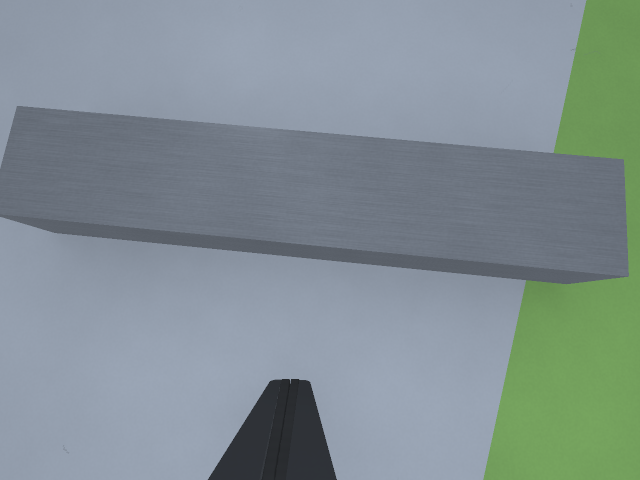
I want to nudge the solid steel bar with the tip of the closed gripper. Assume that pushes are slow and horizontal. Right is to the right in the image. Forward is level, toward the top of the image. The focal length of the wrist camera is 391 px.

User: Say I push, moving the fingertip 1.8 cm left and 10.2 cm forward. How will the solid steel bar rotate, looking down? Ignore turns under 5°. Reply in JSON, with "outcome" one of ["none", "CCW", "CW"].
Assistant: {"outcome": "CW"}
